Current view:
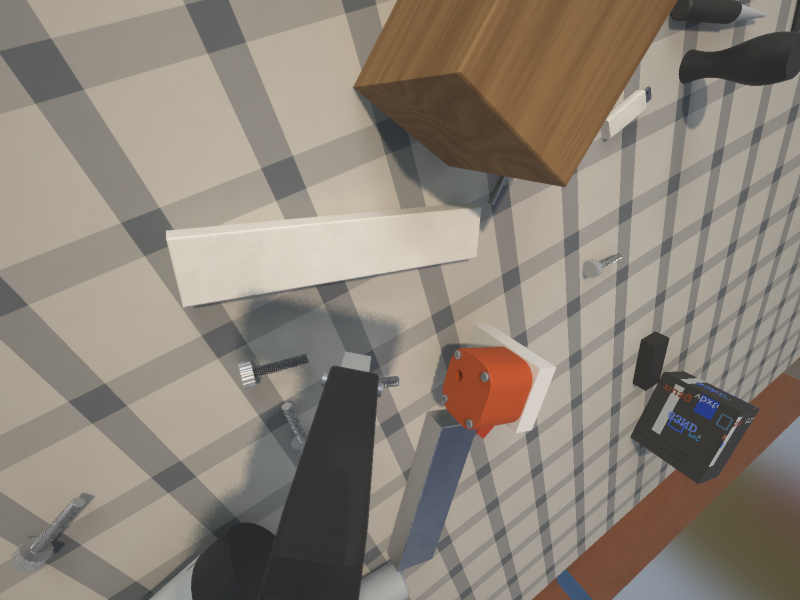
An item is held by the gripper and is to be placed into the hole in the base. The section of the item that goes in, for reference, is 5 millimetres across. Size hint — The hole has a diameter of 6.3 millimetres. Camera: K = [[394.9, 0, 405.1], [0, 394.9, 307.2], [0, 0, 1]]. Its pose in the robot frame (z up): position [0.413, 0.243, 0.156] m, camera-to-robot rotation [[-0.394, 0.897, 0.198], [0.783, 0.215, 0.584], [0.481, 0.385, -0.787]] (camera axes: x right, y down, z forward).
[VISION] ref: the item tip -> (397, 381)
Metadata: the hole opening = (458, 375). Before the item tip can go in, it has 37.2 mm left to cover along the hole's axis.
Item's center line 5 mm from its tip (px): (388, 382)
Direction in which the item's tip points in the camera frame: [0.85, 0.01, 0.53]
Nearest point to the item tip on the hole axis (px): (397, 381)

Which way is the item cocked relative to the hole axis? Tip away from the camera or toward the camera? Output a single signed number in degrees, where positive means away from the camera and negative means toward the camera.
0

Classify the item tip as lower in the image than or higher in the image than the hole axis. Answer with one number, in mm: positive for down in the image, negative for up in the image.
-0.1

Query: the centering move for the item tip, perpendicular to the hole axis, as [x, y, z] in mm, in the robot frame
[-0.1, 0.0, 0.4]

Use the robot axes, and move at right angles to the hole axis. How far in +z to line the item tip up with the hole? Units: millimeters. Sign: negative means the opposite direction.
0.4

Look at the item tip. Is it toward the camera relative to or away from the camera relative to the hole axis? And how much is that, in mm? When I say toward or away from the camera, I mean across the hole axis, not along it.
0.4 mm away

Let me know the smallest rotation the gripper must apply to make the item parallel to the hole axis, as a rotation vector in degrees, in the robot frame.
[0, 0, -1]
